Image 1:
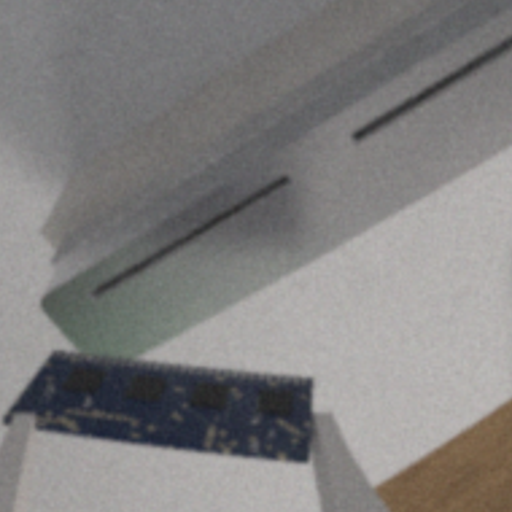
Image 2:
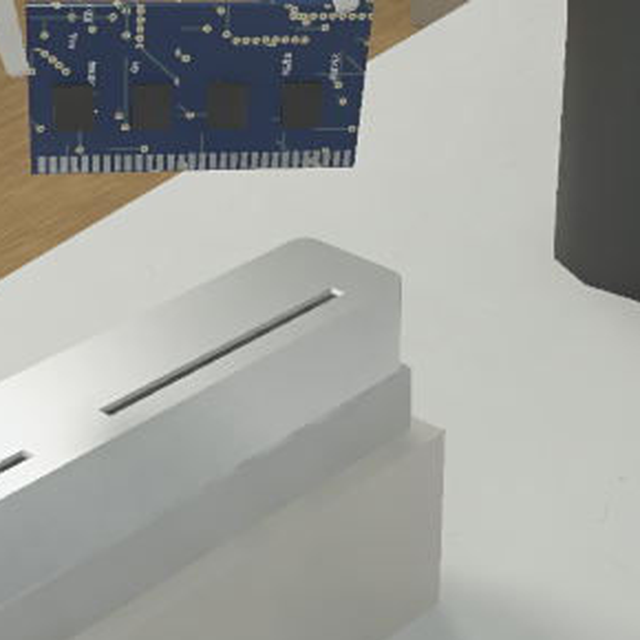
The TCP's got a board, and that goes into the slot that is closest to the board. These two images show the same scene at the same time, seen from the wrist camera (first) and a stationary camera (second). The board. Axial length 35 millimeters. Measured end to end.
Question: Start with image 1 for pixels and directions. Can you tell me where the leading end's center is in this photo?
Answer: (181, 367)
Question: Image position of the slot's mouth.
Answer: (184, 241)
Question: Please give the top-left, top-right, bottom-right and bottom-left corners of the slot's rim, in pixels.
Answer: (91, 292), (283, 177), (287, 183), (95, 298)
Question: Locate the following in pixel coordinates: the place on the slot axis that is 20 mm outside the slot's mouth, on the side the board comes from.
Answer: (175, 281)
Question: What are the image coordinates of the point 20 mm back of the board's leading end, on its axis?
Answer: (165, 407)
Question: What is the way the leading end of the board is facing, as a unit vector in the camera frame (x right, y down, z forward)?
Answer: [0.19, -0.27, 0.95]
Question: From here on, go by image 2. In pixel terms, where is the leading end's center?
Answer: (195, 168)
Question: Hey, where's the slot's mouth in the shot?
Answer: (227, 348)
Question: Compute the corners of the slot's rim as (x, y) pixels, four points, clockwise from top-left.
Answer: (105, 408), (329, 291), (337, 294), (113, 412)
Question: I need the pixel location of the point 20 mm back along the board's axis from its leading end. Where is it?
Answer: (199, 77)
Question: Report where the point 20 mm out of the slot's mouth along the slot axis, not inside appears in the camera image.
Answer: (223, 254)
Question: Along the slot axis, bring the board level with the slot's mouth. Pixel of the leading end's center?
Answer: (203, 306)
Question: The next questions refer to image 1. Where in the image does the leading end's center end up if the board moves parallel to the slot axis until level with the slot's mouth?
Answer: (193, 299)
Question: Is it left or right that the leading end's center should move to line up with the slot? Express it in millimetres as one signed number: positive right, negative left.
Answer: -5.0
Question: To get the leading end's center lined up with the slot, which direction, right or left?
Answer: left
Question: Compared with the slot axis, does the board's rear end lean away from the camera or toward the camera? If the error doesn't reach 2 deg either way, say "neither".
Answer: toward
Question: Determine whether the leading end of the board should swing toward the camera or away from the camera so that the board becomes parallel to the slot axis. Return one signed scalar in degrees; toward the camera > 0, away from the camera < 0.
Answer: 10.4
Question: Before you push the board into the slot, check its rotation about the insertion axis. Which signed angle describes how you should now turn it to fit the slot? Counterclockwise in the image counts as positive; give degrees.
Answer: +36.9°
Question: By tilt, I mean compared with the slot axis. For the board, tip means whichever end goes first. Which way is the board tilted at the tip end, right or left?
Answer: Right
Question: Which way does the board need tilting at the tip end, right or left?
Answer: Left
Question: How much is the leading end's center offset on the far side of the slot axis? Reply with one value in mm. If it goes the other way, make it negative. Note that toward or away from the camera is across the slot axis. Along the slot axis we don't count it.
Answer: 16.8
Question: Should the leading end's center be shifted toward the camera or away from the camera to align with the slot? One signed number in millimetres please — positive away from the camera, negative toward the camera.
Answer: -16.8
